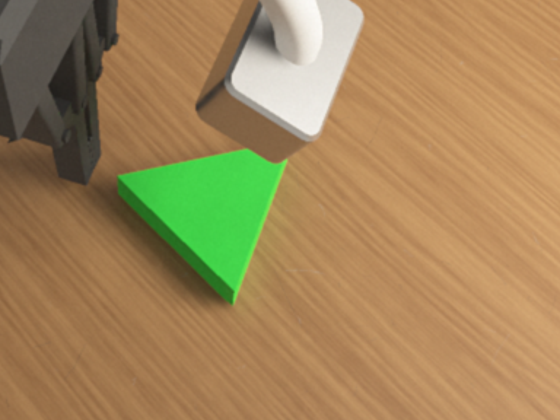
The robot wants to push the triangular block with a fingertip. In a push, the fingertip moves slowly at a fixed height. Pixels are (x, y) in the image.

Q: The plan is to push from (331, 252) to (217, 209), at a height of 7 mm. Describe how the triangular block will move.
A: It slides along with almost no turn.
